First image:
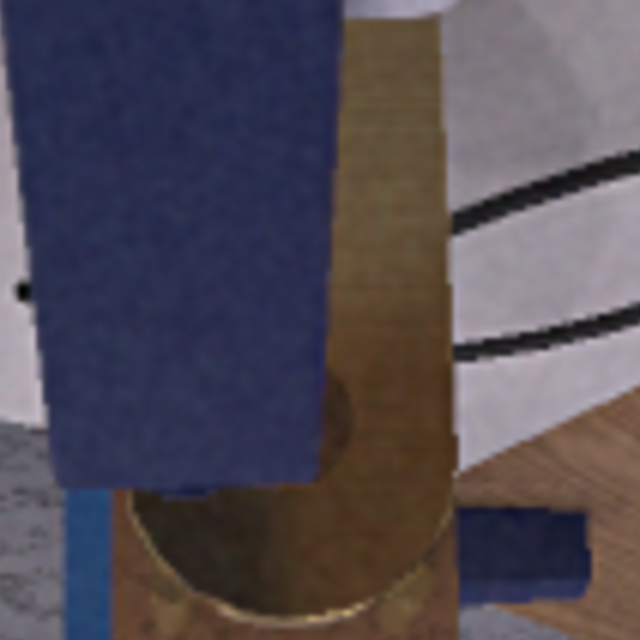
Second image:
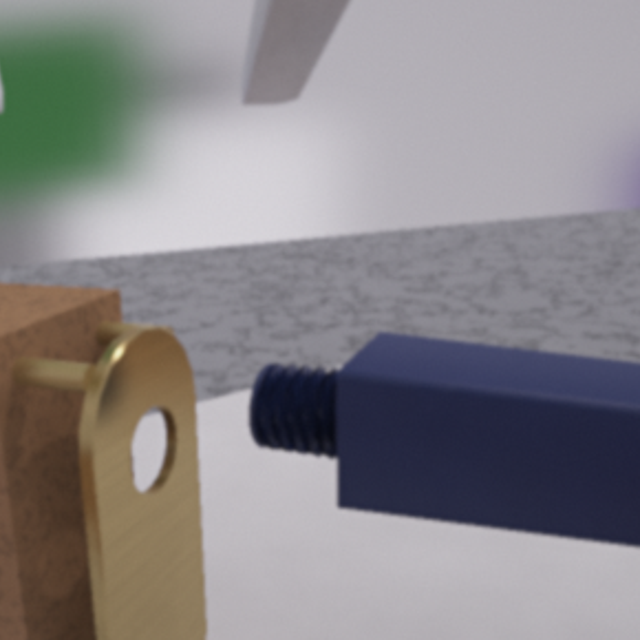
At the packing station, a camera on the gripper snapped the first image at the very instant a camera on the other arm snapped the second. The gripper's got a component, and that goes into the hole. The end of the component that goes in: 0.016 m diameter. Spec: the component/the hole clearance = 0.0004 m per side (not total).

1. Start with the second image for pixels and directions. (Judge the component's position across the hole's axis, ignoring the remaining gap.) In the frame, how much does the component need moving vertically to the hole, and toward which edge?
11 mm, toward the bottom edge
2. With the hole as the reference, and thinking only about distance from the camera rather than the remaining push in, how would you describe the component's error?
Further from the camera than the target
